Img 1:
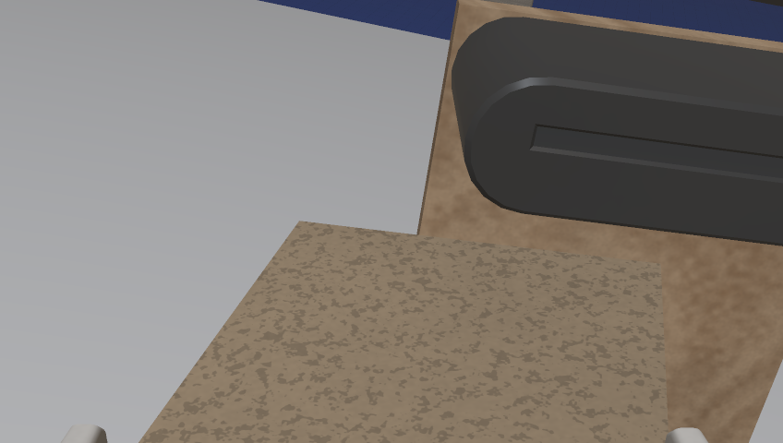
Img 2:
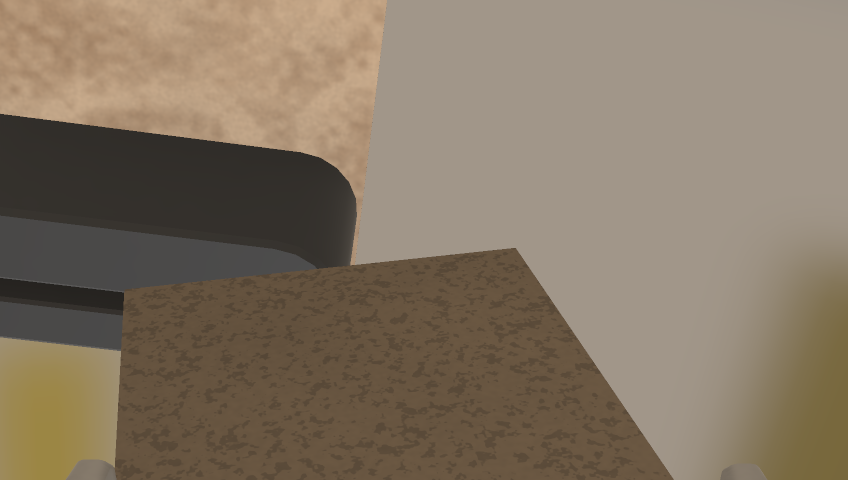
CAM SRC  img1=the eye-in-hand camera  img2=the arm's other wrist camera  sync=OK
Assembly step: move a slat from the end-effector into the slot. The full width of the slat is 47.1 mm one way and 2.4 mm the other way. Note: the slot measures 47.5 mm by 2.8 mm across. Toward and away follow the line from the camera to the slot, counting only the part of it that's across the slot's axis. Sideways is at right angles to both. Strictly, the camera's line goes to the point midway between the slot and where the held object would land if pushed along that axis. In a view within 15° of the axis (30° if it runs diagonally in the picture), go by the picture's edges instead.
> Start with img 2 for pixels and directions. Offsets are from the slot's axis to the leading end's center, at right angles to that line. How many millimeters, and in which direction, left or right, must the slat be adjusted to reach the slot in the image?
26 mm, left
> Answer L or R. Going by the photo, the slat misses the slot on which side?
R
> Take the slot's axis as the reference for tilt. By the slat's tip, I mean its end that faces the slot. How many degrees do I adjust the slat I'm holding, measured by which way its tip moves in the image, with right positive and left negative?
12°
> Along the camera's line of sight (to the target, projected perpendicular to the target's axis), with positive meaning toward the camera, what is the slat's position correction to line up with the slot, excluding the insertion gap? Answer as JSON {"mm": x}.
{"mm": -21}
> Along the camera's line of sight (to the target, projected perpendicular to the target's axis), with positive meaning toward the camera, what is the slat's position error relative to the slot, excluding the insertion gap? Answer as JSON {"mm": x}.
{"mm": 21}
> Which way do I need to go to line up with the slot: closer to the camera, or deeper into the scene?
Deeper into the scene.
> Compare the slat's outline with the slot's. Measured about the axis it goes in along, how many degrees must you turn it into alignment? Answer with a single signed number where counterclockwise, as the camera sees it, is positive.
-7 degrees
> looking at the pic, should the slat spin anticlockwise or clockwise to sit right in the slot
clockwise
